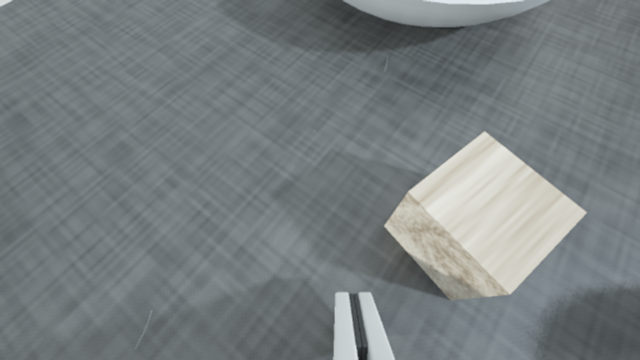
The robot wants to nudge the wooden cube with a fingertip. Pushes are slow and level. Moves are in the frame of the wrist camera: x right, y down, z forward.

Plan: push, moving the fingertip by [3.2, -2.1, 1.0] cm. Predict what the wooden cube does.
It slides along with almost no turn.

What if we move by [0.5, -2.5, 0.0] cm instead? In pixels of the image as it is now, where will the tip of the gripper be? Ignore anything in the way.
[368, 246]

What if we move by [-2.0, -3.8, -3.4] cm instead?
[278, 224]

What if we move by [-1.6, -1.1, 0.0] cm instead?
[306, 286]
